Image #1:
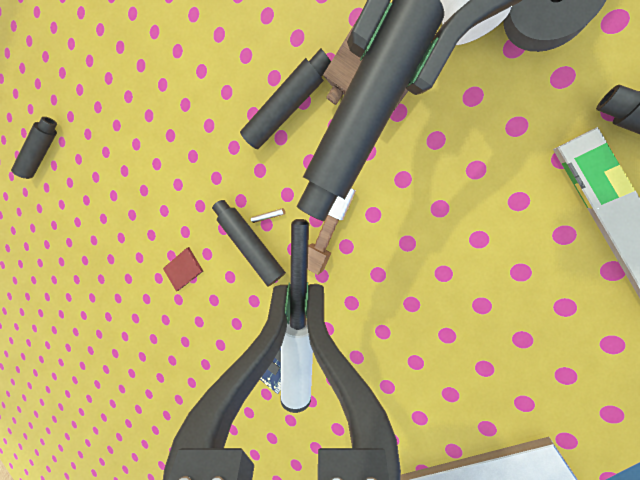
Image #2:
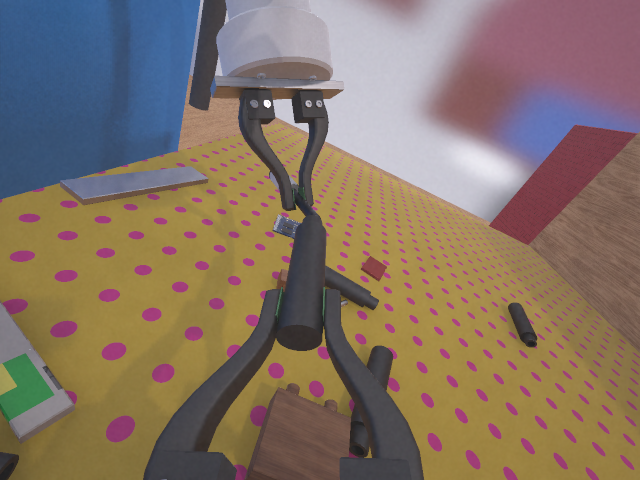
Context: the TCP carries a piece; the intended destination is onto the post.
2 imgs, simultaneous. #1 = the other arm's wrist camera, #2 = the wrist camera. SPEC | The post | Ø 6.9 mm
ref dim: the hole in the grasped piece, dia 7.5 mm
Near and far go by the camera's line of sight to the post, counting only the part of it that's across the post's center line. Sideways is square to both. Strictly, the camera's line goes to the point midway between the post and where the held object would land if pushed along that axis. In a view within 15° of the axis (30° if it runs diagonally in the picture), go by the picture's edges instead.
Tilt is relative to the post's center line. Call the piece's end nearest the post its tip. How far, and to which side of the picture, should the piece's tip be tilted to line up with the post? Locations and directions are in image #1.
25.7° to the right
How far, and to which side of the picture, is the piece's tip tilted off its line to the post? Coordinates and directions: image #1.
25.7° to the left
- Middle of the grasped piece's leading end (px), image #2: (312, 223)
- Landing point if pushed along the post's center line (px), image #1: (310, 221)
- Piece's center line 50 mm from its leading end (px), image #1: (377, 87)
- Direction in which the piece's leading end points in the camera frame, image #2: [0.04, -0.62, 0.78]
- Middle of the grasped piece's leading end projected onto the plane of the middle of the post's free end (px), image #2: (310, 221)
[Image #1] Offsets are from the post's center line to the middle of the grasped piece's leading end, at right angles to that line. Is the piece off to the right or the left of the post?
It's off to the right.
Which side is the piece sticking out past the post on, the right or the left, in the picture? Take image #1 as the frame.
right
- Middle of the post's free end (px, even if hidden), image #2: (316, 220)
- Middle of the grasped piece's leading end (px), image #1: (310, 214)
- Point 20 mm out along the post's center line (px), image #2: (330, 236)
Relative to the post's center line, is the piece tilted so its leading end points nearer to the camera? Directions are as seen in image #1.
Yes
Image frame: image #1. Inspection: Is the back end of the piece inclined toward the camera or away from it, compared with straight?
The back end is inclined 5.0° away from the camera.
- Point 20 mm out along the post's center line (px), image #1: (301, 166)
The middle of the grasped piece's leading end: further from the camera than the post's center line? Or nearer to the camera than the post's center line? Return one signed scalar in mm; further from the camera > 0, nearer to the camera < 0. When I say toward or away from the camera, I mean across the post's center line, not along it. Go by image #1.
-0.8
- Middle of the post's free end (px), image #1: (300, 220)
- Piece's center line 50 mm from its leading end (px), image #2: (305, 285)
